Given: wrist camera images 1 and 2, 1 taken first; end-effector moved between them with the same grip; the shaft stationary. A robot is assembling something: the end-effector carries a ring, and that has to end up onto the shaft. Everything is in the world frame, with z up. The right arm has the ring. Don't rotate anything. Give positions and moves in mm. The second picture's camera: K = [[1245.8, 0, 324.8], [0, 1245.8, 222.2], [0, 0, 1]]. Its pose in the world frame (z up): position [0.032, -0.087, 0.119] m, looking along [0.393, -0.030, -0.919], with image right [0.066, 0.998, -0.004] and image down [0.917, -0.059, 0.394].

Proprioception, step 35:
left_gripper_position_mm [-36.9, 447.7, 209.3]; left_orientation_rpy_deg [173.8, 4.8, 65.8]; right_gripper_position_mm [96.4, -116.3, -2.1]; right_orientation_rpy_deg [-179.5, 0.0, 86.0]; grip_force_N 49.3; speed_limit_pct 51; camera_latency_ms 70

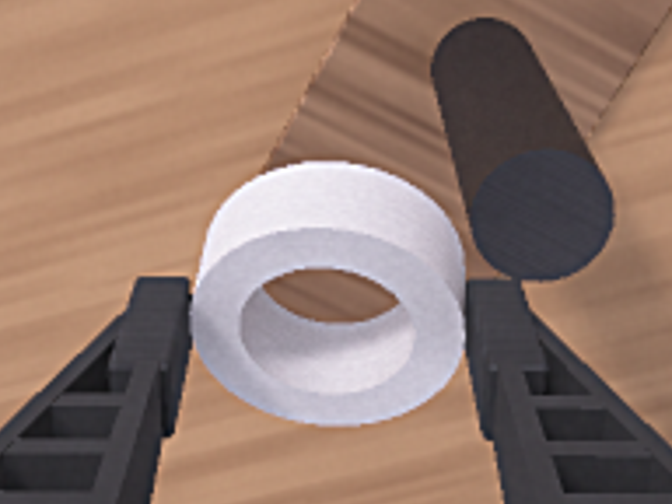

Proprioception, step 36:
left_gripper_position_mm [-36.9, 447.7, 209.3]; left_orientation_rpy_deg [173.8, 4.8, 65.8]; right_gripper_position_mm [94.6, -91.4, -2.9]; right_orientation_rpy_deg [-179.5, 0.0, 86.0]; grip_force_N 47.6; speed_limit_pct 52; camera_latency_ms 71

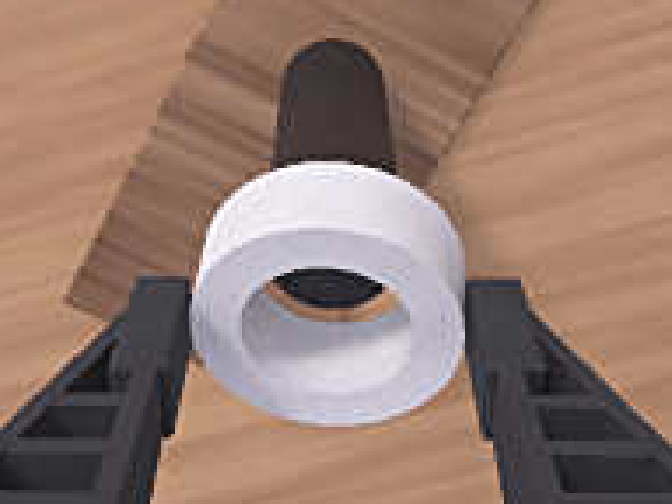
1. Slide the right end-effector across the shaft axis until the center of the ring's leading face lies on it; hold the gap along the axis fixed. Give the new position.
[94.9, -91.5, -2.9]
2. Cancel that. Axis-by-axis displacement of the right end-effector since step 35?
[-1.8, 24.9, -0.8]
